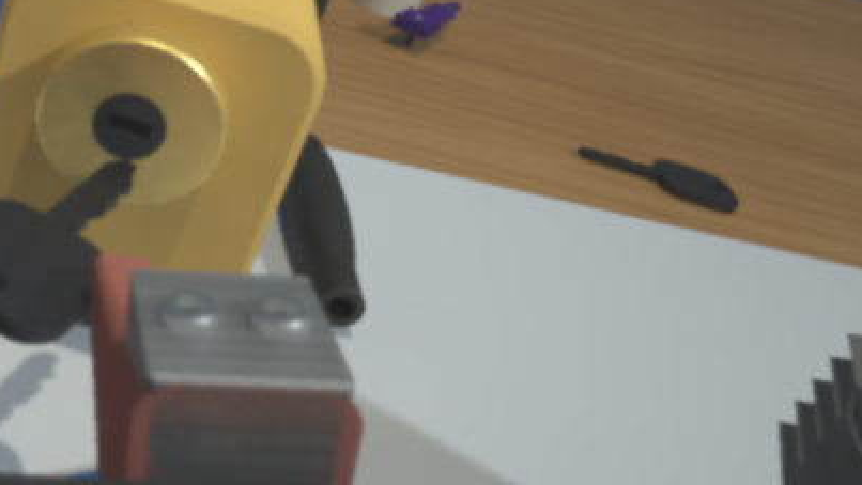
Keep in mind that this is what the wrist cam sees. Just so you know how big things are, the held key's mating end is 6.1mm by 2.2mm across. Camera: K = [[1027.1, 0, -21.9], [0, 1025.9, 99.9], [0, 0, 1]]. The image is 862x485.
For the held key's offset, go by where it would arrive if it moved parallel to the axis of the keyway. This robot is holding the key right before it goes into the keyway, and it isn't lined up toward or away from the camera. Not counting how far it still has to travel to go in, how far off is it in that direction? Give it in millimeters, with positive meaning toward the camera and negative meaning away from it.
-5 mm
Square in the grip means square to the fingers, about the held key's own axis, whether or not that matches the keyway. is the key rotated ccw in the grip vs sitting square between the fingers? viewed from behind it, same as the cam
no
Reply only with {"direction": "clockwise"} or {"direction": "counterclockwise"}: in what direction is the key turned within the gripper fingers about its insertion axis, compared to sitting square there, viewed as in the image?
{"direction": "clockwise"}
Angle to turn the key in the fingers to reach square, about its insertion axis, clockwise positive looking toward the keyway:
-12.6°
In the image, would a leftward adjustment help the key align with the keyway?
Yes
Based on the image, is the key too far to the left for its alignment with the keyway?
No
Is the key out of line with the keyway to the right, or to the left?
right
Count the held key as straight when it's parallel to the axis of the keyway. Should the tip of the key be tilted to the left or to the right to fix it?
The tip should be tilted to the left.
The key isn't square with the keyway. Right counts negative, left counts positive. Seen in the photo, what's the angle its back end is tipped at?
20.6°
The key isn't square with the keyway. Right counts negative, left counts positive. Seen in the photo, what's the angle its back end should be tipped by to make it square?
-20.6°
